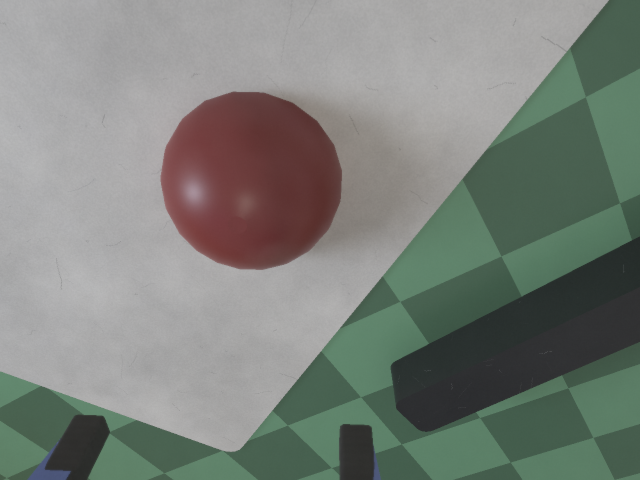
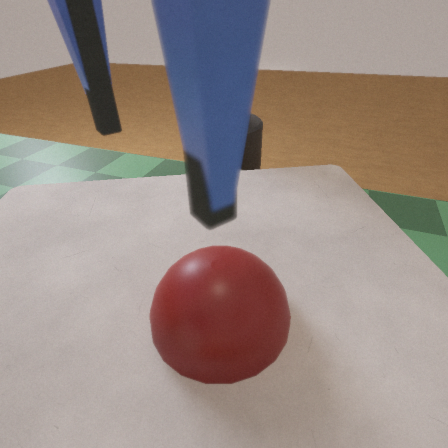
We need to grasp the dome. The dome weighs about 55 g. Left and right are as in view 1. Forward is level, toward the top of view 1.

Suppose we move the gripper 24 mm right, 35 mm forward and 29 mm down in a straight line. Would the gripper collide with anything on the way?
No
